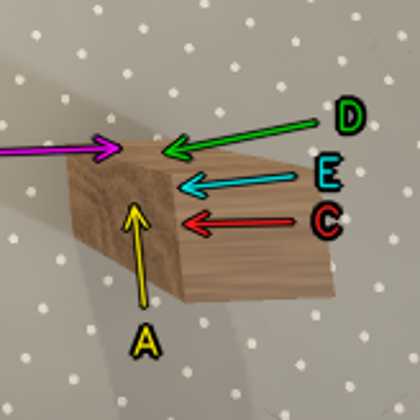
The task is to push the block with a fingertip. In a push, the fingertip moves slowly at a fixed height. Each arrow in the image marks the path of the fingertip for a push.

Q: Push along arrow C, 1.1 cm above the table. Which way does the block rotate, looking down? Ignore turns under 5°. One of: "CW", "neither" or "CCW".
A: CW
